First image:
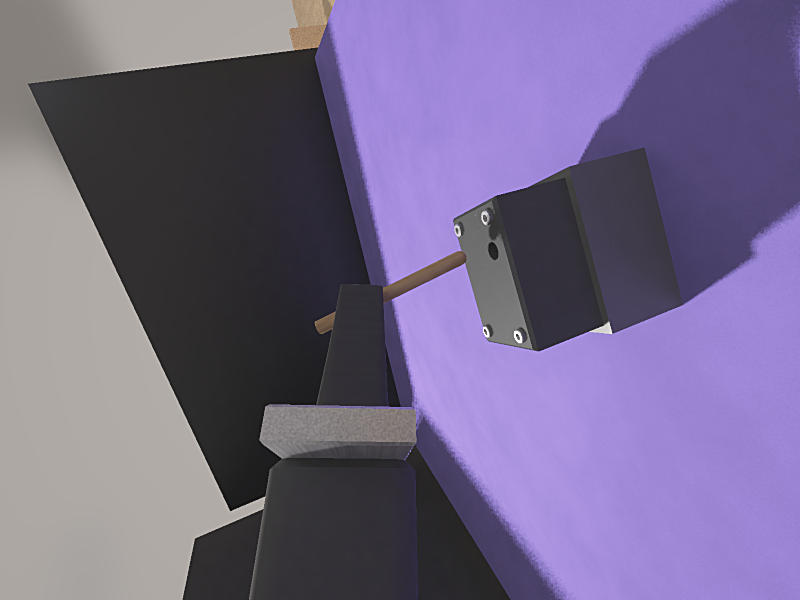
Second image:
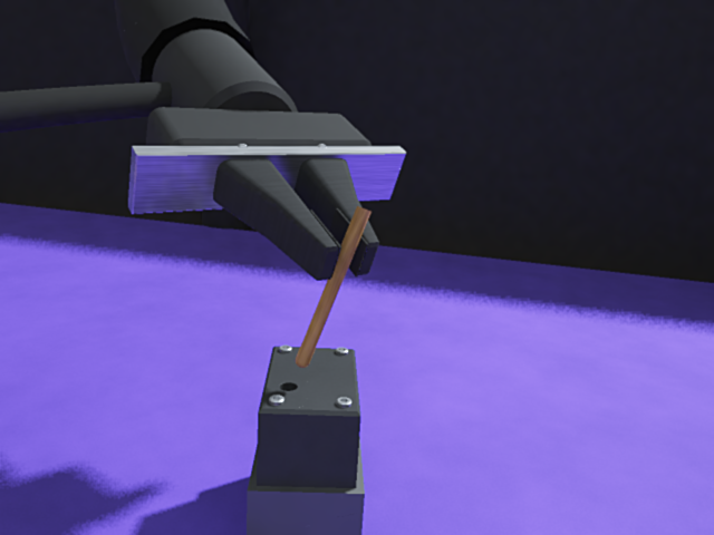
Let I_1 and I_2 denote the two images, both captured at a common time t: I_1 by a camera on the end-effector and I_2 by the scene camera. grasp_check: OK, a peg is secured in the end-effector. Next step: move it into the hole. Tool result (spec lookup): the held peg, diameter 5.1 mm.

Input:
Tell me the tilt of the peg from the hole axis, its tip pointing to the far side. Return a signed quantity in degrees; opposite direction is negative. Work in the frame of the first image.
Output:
-20
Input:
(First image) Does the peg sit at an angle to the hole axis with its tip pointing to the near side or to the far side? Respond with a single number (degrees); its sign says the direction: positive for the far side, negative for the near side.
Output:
-20
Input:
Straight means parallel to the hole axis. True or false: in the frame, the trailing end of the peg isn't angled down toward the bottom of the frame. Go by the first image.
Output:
False
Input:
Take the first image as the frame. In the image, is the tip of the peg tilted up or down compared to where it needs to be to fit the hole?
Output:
up
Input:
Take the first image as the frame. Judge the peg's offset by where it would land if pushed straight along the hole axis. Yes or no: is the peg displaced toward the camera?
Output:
No
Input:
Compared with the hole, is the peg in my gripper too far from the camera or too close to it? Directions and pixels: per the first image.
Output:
It's too far from the camera.
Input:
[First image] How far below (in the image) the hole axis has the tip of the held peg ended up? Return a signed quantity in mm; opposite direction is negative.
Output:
-1
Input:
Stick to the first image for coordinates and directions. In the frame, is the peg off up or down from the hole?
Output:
up
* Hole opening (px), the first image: (493, 251)
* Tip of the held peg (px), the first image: (465, 255)
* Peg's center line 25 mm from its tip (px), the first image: (401, 287)
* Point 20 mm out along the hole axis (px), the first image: (440, 267)
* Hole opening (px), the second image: (288, 386)
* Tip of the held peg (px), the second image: (300, 366)
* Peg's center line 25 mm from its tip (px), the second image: (327, 299)
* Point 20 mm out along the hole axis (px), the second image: (290, 333)
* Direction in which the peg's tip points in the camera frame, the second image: [-0.38, 0.92, 0.08]
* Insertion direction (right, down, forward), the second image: [-0.06, 0.96, 0.28]
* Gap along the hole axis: 8 mm
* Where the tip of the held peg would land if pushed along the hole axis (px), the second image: (299, 388)
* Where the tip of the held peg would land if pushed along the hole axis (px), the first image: (486, 248)
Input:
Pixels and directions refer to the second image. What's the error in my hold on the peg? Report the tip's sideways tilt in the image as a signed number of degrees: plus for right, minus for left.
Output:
-20°
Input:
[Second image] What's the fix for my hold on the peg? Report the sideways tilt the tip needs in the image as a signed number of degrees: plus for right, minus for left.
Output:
20°
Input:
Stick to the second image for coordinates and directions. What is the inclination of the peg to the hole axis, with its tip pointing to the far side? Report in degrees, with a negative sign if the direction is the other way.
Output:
-10
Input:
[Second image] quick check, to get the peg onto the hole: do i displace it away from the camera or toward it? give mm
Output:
away from the camera, 2 mm
